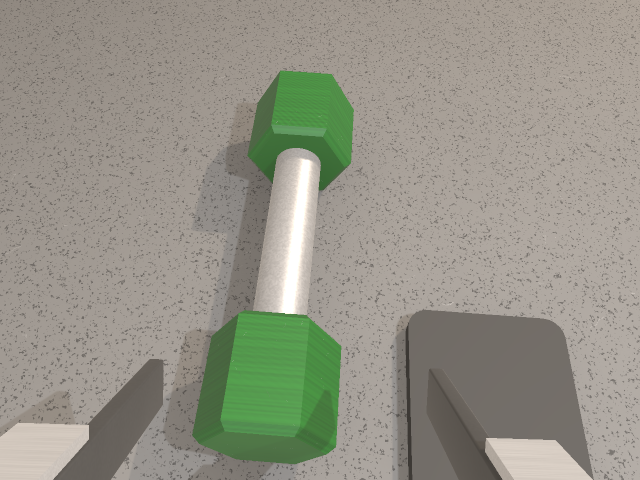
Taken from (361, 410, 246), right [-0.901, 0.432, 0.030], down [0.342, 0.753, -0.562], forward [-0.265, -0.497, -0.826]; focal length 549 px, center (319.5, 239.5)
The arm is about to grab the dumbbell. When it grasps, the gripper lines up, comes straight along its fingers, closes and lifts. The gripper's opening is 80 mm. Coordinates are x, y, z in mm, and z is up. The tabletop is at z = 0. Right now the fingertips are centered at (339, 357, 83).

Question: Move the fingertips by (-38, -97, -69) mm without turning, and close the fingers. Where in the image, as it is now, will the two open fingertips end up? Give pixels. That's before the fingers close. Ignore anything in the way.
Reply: (209, 232) and (365, 238)

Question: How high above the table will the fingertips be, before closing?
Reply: 14 mm

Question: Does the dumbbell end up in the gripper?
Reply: Yes.
